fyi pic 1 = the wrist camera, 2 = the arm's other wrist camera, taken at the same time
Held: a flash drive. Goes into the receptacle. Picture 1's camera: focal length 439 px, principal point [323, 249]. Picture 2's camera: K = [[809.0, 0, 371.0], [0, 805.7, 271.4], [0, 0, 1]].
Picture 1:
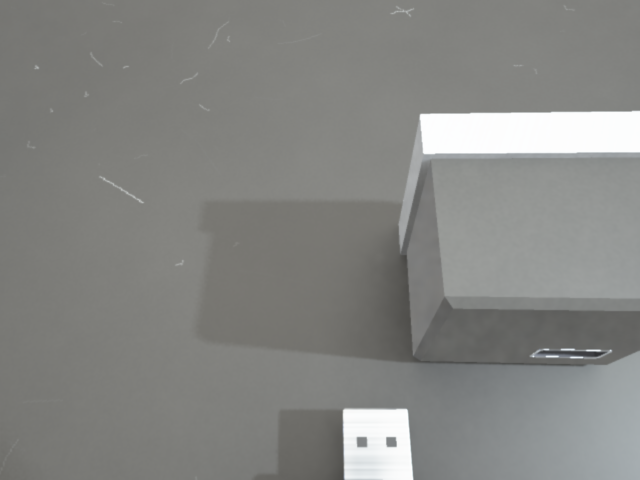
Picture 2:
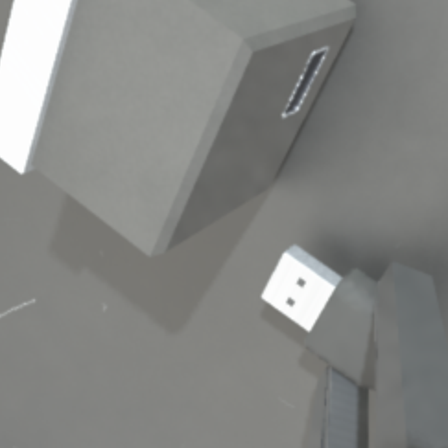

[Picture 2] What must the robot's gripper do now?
Shift the flash drive 29.7 mm toward the top of the picture and 22.5 mm to the near side. Then guide it straight in.
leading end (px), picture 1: [374, 409]
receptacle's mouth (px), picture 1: [569, 353]
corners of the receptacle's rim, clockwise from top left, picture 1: [531, 356], [541, 349], [609, 351], [596, 357]
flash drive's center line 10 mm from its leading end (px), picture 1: [377, 468]
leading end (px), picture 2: [277, 270]
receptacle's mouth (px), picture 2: [304, 82]
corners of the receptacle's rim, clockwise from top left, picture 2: [313, 54], [327, 49], [296, 109], [283, 116]
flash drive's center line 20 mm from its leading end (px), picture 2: [361, 330]
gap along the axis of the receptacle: 10.8 mm
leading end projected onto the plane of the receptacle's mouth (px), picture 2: [233, 237]
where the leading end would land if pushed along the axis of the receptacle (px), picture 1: [373, 353]
